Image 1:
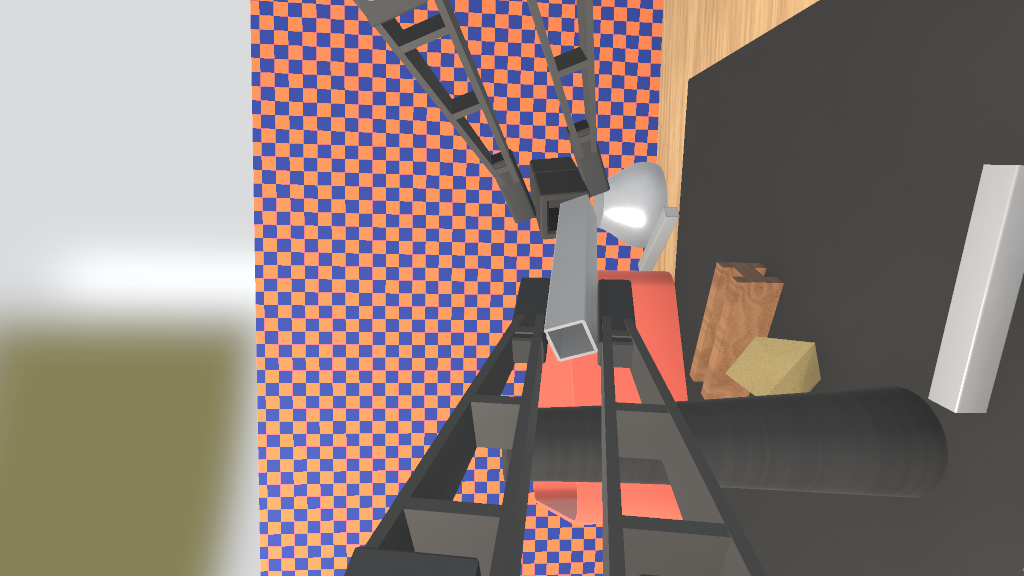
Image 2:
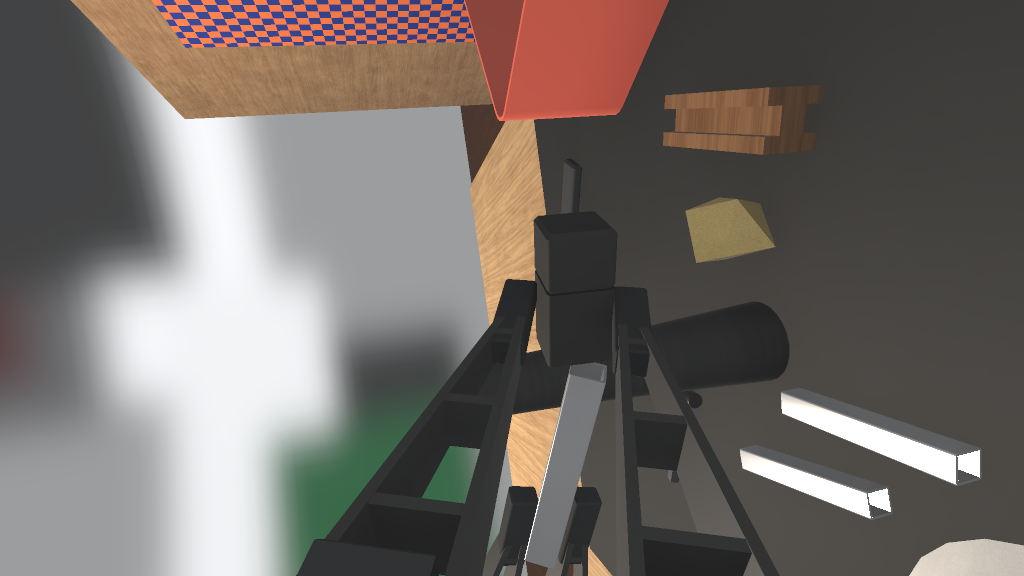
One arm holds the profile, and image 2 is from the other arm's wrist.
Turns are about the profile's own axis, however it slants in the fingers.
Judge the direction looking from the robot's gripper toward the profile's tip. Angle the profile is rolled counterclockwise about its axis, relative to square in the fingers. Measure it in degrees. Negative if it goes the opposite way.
+21
